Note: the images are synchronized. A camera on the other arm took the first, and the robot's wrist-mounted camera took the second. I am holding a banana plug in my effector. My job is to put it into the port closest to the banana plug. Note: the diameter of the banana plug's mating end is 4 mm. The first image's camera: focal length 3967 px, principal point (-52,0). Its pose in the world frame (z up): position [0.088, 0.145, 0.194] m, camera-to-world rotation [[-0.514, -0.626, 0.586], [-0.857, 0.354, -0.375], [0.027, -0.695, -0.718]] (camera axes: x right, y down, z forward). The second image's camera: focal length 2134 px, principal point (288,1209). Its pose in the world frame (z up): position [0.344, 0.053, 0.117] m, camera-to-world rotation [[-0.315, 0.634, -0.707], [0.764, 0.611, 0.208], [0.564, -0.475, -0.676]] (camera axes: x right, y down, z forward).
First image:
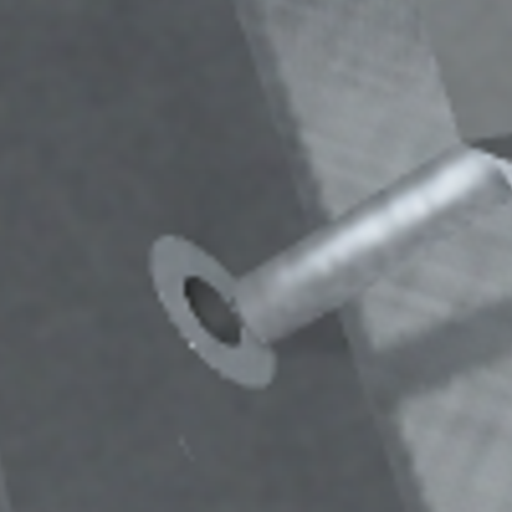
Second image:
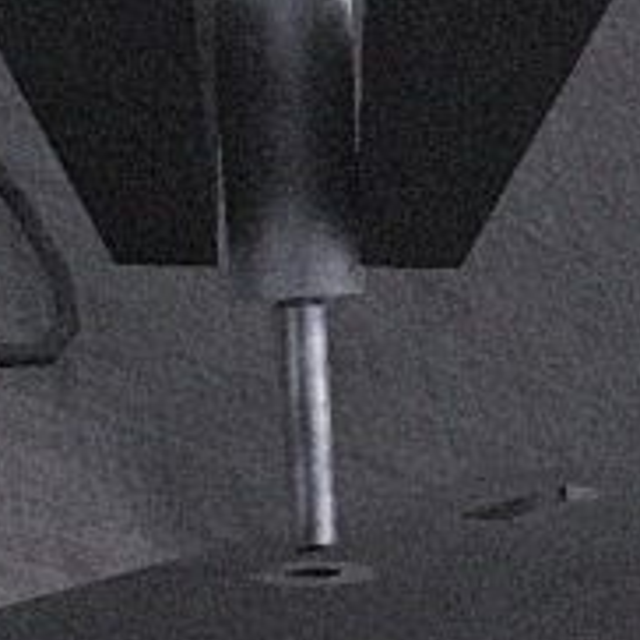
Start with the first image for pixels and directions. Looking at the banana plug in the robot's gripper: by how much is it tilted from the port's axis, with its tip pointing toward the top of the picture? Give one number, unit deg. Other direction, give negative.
5
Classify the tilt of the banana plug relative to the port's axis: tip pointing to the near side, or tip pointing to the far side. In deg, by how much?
Near side, 2 deg
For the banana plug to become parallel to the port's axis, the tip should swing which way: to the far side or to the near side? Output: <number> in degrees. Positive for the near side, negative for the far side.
-2
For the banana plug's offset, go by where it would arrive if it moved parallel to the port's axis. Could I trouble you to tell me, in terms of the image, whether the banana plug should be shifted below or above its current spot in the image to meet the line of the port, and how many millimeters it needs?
Above, 1.4 mm
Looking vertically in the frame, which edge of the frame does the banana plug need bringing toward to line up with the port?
The top edge
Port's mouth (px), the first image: (212,311)
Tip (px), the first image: (246,317)
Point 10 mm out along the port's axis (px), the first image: (350,207)
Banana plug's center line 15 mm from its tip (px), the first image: (474,177)
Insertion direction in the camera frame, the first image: [-0.70, 0.58, 0.41]
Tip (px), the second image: (311,550)
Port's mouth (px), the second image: (312,573)
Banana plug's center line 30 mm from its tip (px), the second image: (287,116)
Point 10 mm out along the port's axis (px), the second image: (310,436)
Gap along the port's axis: 1.5 mm
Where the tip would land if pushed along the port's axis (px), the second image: (312,570)
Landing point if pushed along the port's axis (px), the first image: (226,332)
